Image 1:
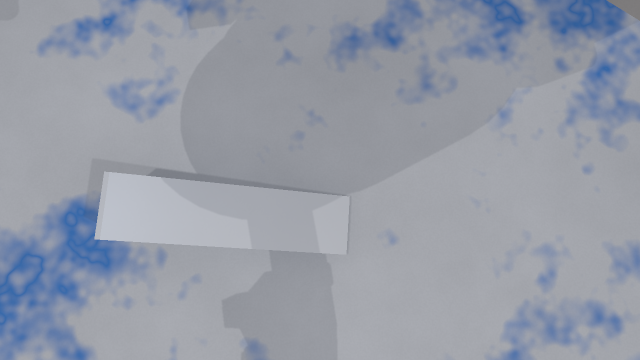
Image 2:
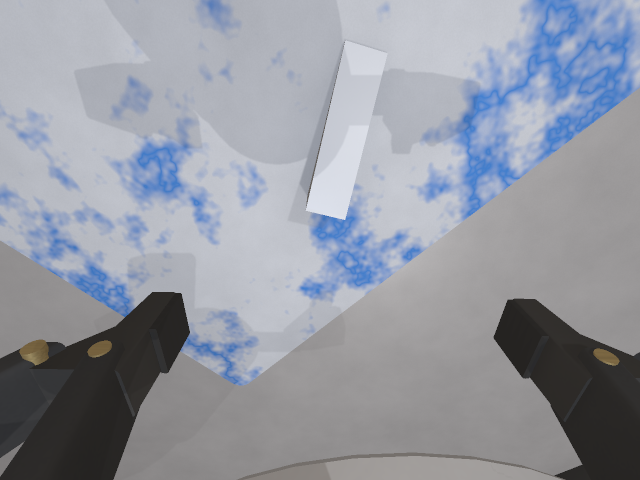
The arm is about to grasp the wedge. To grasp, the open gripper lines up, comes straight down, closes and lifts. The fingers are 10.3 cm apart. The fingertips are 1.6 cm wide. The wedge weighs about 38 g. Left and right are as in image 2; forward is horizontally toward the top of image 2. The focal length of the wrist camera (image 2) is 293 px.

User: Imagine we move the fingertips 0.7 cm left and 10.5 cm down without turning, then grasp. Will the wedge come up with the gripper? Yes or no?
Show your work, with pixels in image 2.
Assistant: Open fingertips: [242, 206] and [400, 210]
Their height above the table: 2.2 cm
Way in: clear.
The fingers overlap it by 0.9 cm from their tips.
Width at the pads: 2.7 cm
Once gripped, the pads press on it about 10° from head-on.
Weight: about 38 g
Center of mass: [338, 154], 3.2 cm horizontally from the middle of where it's gripped
The pads can hold that.
Answer: Yes

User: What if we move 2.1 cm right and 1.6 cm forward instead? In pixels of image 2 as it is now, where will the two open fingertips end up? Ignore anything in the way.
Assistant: [247, 270] and [582, 277]

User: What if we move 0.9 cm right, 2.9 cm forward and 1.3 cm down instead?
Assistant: [214, 214] and [530, 221]
